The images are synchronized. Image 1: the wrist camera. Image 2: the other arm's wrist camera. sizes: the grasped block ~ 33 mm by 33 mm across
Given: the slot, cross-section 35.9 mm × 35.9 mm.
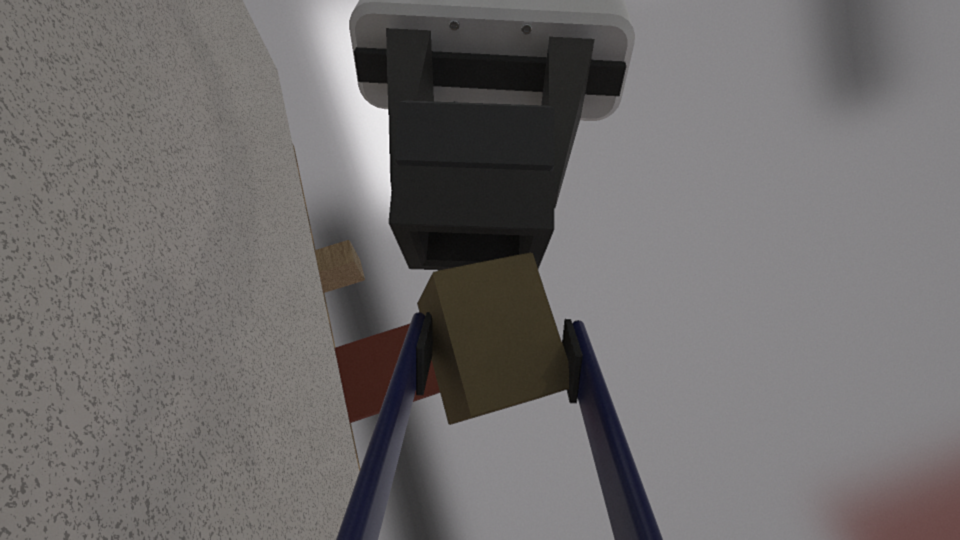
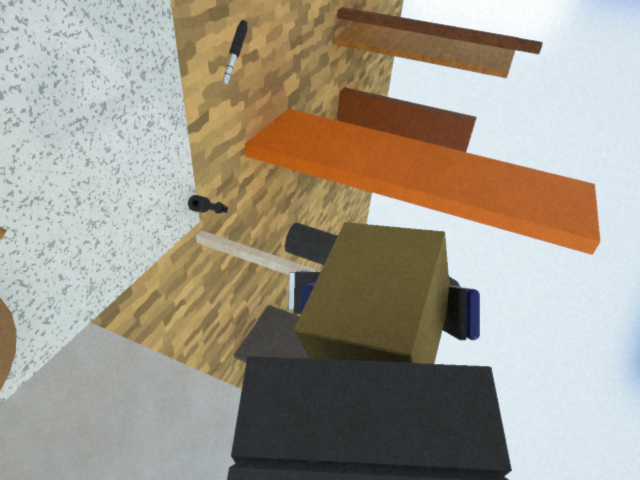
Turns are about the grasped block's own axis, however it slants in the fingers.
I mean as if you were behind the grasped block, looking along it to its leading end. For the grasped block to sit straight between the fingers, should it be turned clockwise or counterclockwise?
Counterclockwise

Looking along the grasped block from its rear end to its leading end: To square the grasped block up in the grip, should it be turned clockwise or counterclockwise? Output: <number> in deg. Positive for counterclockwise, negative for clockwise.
15
